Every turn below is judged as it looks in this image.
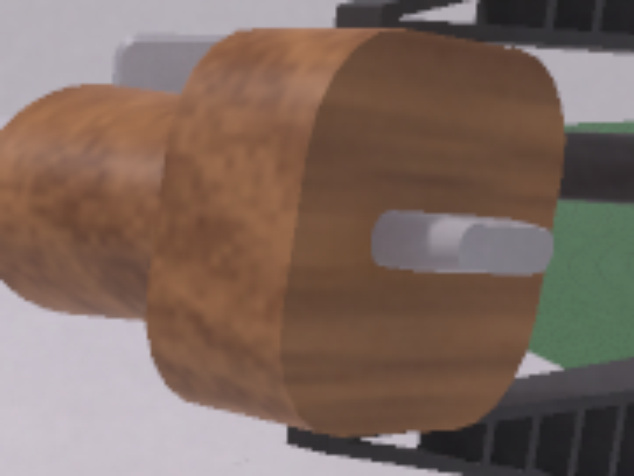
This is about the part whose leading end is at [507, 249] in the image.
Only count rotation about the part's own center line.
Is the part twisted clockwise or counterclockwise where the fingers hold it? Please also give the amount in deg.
Clockwise, 3°
